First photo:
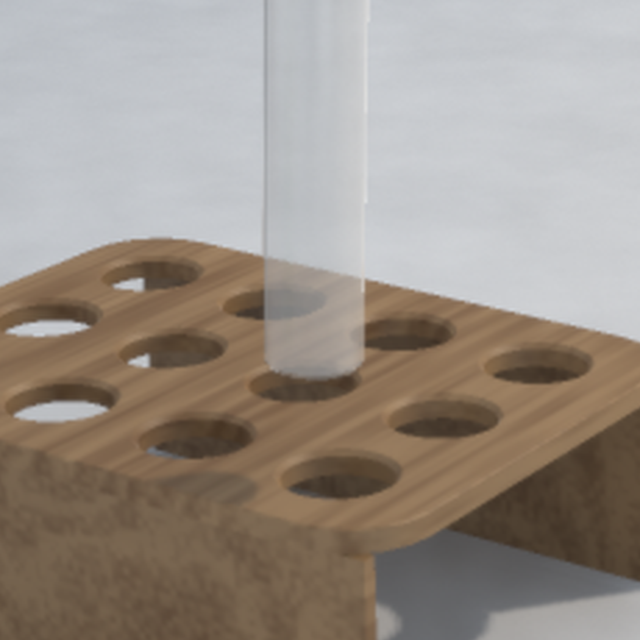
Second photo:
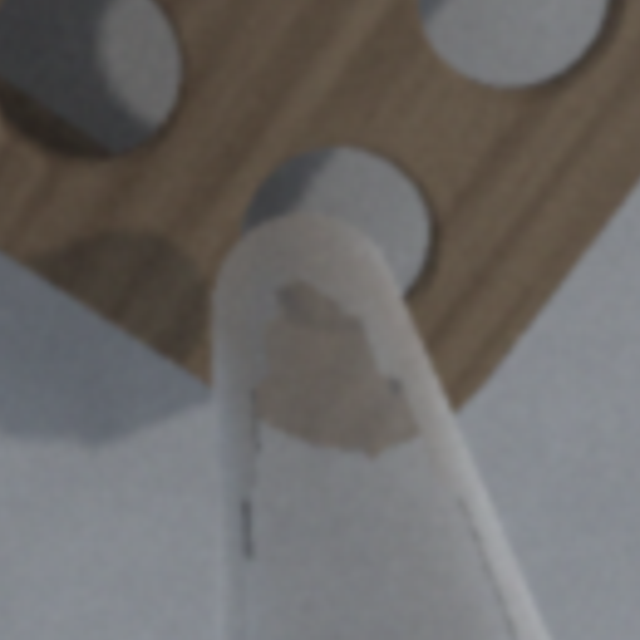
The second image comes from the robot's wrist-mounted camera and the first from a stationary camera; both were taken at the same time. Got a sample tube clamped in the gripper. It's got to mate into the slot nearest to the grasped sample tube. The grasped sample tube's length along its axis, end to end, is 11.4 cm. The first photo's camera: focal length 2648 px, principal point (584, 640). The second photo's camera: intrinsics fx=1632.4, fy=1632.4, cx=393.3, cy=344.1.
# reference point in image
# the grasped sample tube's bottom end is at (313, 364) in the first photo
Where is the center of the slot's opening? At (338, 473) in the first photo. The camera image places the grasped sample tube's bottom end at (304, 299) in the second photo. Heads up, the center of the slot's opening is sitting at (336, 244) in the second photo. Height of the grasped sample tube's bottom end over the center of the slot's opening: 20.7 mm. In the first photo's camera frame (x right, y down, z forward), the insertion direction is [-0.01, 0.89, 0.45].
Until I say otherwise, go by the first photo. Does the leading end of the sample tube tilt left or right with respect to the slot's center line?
left

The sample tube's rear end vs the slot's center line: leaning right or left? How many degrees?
right, 2°

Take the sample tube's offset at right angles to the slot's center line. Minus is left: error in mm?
-3.7 mm

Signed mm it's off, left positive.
3.7 mm

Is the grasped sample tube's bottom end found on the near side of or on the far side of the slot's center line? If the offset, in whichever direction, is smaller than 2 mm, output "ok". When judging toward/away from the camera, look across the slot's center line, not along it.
ok
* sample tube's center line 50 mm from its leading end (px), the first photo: (315, 77)
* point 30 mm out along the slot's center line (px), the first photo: (332, 312)
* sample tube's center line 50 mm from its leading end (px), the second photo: (345, 494)
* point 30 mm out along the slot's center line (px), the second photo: (346, 325)
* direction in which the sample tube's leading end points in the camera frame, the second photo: [-0.11, -0.28, 0.95]
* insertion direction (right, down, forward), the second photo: [-0.06, -0.30, 0.95]
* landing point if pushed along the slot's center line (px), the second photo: (302, 245)
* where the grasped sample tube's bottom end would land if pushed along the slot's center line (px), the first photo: (317, 473)
